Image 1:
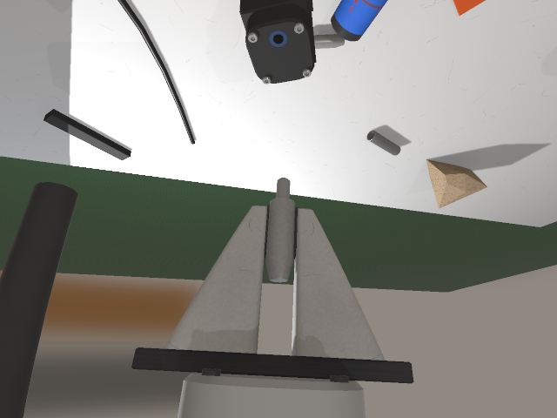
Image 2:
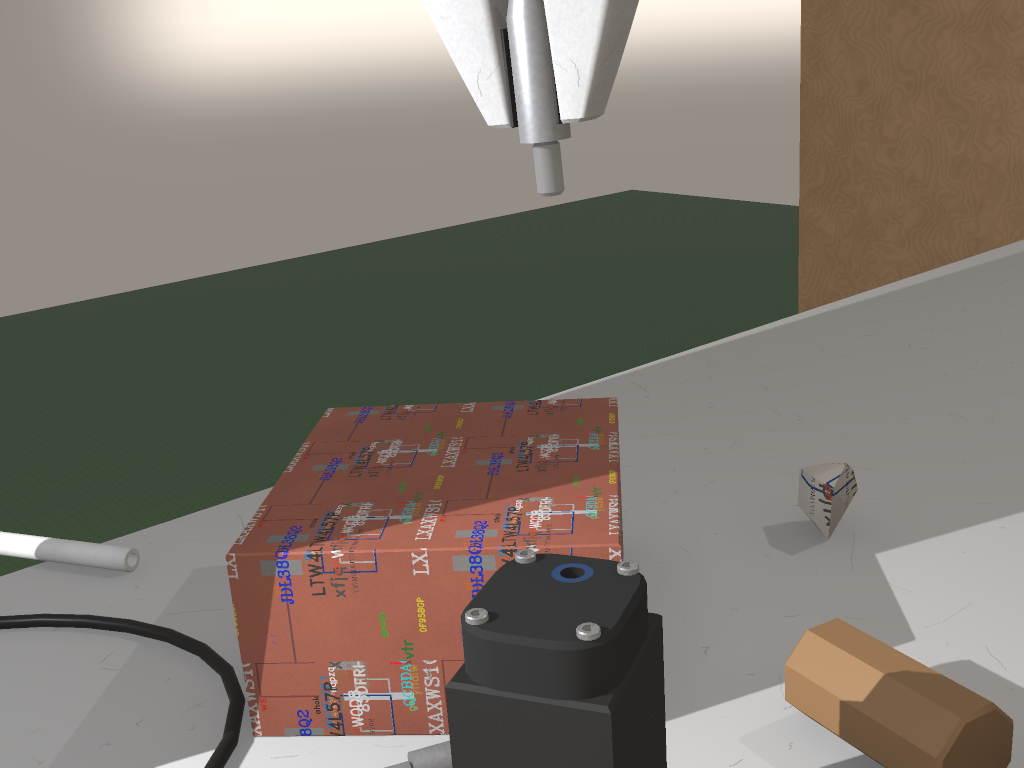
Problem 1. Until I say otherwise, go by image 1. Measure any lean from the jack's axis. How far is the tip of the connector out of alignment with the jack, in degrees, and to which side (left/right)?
4 degrees, right
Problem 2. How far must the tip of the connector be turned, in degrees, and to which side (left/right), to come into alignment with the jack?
4 degrees, left
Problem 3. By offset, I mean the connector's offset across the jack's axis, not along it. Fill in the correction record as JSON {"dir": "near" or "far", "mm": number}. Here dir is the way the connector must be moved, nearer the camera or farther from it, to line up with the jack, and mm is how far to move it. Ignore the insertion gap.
{"dir": "near", "mm": 1.9}
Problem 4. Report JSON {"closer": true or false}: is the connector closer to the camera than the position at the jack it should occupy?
{"closer": false}
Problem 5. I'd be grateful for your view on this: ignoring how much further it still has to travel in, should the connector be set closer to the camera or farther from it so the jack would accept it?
closer
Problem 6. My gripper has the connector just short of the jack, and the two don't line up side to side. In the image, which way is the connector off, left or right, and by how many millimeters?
Right, 1.1 mm
